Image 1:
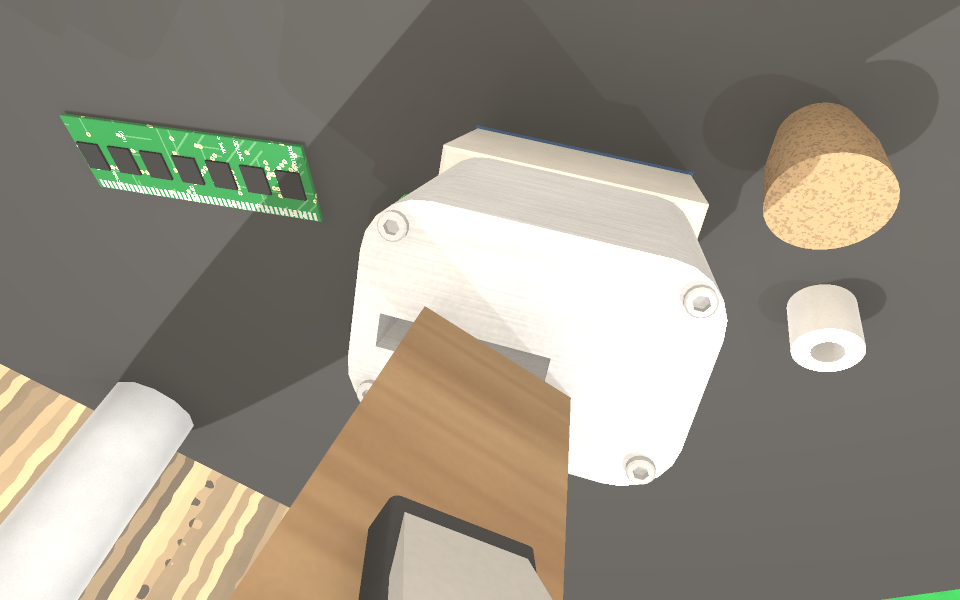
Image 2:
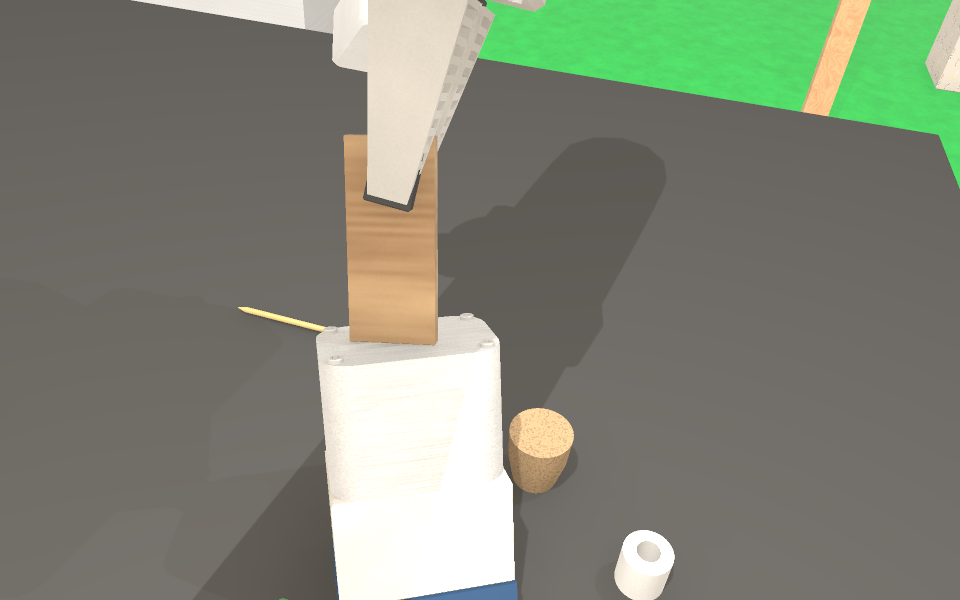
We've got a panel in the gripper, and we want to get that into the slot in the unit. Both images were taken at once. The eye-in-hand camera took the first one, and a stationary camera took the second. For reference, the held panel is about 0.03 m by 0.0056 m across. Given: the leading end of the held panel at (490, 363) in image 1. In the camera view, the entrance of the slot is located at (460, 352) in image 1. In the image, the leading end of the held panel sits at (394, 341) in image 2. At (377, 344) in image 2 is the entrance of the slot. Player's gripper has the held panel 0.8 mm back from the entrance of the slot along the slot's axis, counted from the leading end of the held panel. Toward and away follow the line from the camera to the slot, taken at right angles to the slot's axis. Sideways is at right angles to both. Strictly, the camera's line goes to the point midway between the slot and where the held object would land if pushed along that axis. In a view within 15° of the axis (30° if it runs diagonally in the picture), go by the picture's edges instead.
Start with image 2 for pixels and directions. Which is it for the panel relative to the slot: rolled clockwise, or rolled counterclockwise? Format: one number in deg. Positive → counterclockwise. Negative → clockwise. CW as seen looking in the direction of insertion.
-20.5
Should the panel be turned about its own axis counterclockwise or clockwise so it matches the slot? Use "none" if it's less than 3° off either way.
counterclockwise
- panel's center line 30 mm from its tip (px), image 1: (457, 466)
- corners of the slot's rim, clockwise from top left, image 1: (379, 313), (550, 358), (542, 391), (375, 346)
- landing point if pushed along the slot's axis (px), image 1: (491, 361)
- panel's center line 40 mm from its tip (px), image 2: (392, 226)
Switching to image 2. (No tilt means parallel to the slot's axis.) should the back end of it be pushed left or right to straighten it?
left
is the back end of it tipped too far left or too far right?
right
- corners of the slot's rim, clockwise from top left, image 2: (331, 346), (420, 337), (423, 343), (332, 352)
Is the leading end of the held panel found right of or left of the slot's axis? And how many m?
right, 0.006 m
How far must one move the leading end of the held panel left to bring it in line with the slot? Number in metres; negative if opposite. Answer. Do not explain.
0.006
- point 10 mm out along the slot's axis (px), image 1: (445, 378)
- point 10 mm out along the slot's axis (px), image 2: (375, 317)
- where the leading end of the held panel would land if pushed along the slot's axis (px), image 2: (394, 343)
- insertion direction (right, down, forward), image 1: [0.21, -0.35, 0.91]
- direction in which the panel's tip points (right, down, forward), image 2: [-0.01, 0.97, 0.24]
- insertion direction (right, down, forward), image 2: [0.03, 0.96, 0.27]
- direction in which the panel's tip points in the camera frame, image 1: [0.16, -0.35, 0.92]
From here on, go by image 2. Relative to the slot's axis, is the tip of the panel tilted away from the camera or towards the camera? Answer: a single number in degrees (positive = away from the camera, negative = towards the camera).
-1.4
